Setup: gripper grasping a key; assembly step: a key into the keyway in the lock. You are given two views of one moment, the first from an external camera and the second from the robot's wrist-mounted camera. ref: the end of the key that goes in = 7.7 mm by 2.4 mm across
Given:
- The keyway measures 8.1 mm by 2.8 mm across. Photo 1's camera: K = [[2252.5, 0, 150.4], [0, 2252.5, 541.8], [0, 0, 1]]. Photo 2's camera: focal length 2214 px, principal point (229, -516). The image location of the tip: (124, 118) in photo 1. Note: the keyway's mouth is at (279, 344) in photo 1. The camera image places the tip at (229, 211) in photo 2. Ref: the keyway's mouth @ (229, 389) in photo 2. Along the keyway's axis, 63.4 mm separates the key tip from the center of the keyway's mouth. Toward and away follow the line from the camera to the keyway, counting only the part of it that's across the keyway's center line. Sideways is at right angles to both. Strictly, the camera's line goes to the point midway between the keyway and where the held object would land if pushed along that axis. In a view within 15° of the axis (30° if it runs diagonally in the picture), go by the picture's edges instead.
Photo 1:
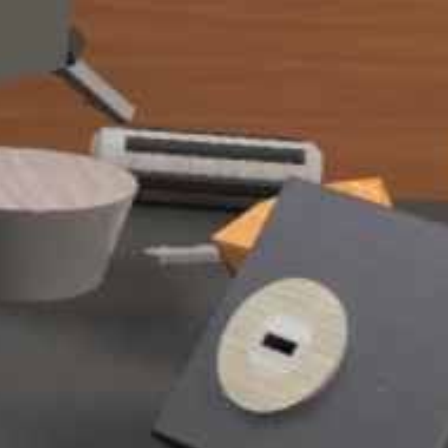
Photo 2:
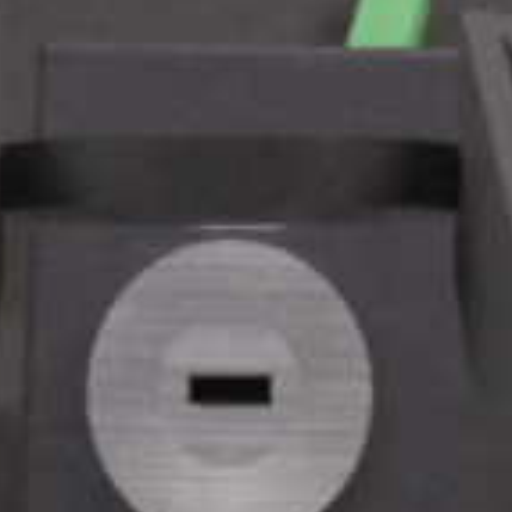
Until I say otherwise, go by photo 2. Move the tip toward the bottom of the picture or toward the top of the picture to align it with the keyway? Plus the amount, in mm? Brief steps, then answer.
Tip at (229, 211), keyway at (229, 389)
Gap along the axis ≈ 63.4 mm
Pushed straight in, it lands at (229, 240)
Its miss has a component of 149.9 px toward the top of the picture
Scale that way ≈ 11.01 px/mm
Offset = 149.9 / 11.01 = 13.6 mm
So: 13.6 mm down
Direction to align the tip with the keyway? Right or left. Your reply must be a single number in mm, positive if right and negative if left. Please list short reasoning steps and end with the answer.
Tip at (229, 211), keyway at (229, 389)
Gap along the axis ≈ 63.4 mm
Pushed straight in, it lands at (229, 240)
Its miss has a component of 0.5 px left
Scale that way ≈ 10.31 px/mm
Offset = 0.5 / 10.31 = 0.0 mm
So: 0.0
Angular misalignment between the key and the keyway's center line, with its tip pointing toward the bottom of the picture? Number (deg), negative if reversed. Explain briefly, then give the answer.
Tip at (229, 211)
30 mm back along its center line: (229, 188)
If it were straight, that would be at (229, 188)
The difference has a component of 0.0 px toward the bottom of the picture
At about 17.9 px/mm, that's 0.0 / 17.9 = 0.0 mm
Its back end leans asin(0.0 / 30) = 0° that way
So: 0
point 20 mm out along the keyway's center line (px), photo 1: (223, 299)
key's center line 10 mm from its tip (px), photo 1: (90, 88)
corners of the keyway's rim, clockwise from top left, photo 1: (267, 332), (298, 343), (291, 357), (260, 345)
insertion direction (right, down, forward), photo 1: [0.55, 0.34, 0.77]
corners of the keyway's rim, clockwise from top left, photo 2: (187, 373), (271, 374), (271, 406), (187, 405)
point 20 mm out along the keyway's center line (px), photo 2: (229, 397)
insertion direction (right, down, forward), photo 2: [0.00, 0.35, 0.94]
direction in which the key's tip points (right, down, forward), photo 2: [0.00, 0.35, 0.94]
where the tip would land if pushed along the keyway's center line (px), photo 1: (312, 280)
